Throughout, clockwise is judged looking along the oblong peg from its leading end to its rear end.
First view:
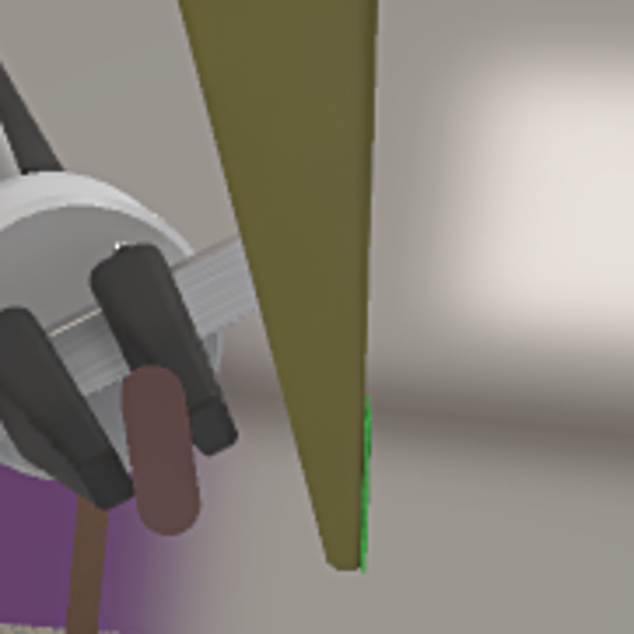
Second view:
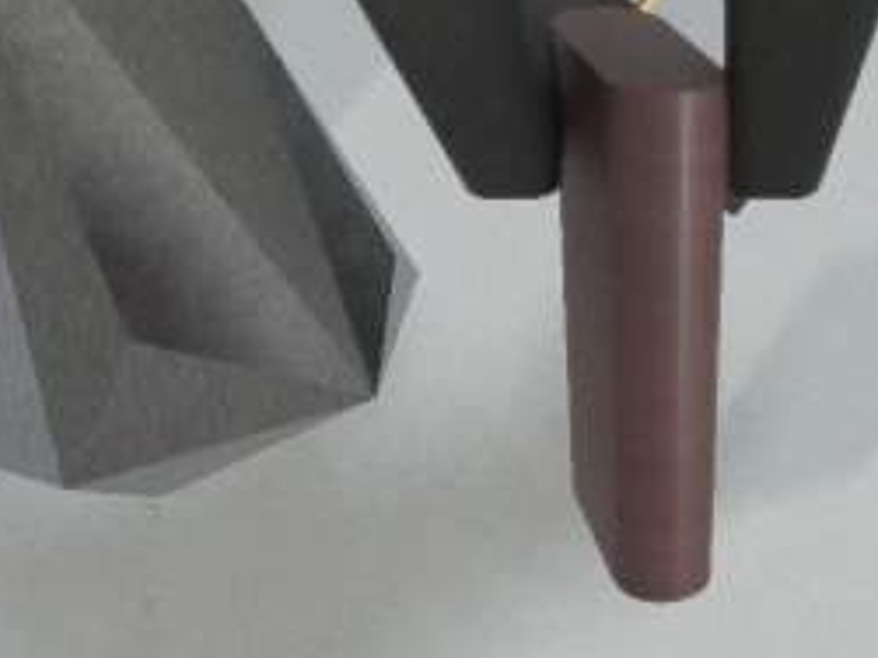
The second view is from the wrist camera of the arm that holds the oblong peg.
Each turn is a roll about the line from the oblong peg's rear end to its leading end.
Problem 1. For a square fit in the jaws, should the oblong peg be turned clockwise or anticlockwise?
Anticlockwise

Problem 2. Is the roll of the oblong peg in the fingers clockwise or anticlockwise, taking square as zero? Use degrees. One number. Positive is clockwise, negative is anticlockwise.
19

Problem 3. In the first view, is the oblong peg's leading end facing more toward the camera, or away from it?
Toward
